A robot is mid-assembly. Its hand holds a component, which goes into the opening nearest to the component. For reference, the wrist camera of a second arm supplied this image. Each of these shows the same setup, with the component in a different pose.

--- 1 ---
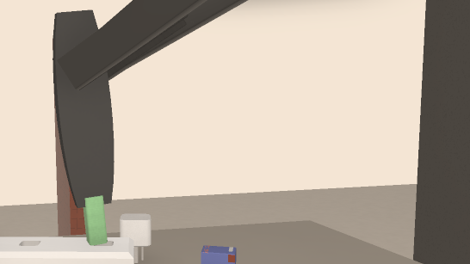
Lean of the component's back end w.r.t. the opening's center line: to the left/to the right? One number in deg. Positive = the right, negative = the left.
-4

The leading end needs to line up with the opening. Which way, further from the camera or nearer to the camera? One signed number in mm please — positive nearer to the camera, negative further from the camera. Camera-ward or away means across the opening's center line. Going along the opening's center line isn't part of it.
0.2

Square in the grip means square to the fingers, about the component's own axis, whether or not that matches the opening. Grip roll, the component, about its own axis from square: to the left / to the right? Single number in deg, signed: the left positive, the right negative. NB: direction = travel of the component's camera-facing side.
-19
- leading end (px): (97, 241)

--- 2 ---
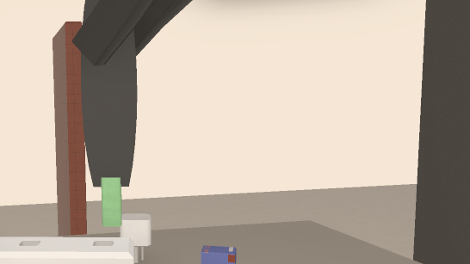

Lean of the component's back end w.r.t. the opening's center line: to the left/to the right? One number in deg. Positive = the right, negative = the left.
0

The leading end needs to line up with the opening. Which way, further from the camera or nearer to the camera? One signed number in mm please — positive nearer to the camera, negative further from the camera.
-3.3

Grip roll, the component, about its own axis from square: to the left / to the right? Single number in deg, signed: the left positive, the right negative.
-24
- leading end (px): (112, 223)

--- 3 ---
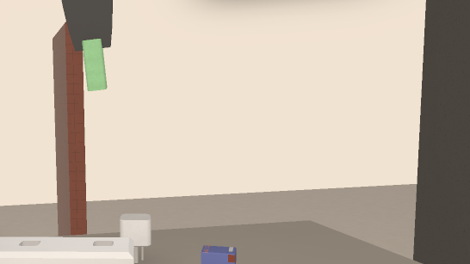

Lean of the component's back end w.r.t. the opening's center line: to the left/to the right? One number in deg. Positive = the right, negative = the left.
-5

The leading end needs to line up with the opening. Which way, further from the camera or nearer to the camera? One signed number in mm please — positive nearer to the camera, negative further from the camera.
1.8
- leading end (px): (97, 89)

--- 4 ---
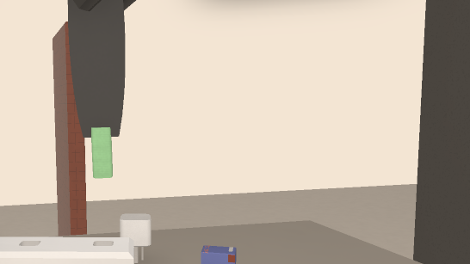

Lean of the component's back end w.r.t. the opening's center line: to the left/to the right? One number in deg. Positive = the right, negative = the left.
-1

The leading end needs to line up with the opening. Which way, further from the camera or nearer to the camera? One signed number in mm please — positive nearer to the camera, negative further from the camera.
-3.9
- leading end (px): (103, 176)
